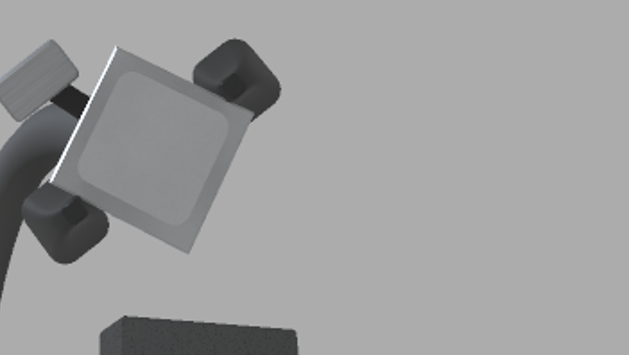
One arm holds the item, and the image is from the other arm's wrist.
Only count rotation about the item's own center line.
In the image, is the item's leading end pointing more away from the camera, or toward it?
Toward

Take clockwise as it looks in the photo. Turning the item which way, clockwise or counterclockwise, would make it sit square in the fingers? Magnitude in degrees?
26° clockwise

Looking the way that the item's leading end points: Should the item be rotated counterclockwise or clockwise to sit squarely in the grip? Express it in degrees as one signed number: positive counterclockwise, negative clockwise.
26

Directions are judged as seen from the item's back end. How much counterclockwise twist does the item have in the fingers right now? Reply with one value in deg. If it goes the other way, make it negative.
-26
